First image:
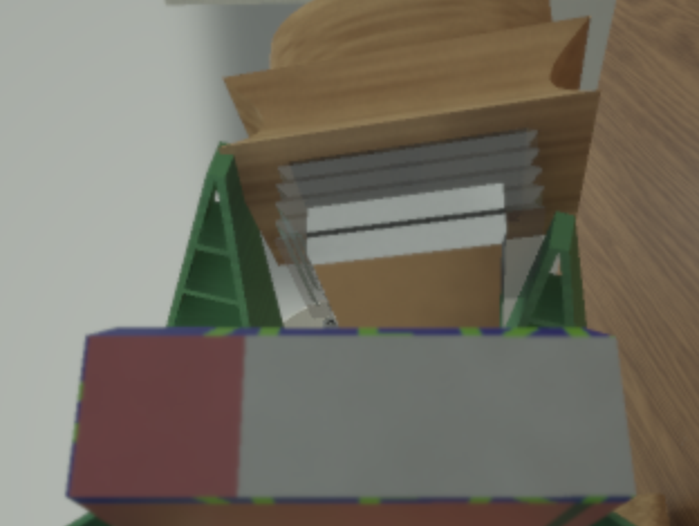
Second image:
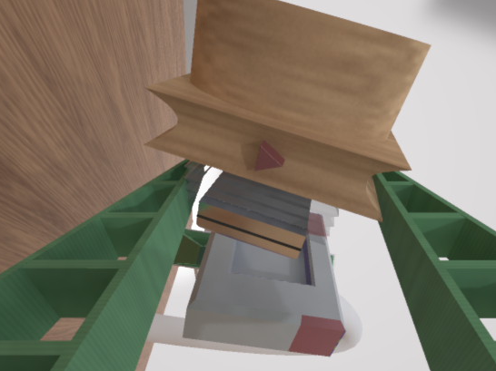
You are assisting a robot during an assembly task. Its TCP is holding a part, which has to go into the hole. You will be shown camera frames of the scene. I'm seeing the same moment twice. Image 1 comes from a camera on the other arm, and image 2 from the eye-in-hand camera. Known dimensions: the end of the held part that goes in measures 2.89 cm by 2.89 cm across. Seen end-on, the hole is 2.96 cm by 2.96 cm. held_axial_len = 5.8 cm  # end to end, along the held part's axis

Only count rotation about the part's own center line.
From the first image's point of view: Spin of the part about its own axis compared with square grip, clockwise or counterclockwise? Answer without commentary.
Counterclockwise
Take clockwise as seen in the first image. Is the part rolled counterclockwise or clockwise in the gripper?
Counterclockwise
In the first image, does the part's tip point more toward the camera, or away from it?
Toward
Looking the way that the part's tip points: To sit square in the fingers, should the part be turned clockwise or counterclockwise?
Counterclockwise
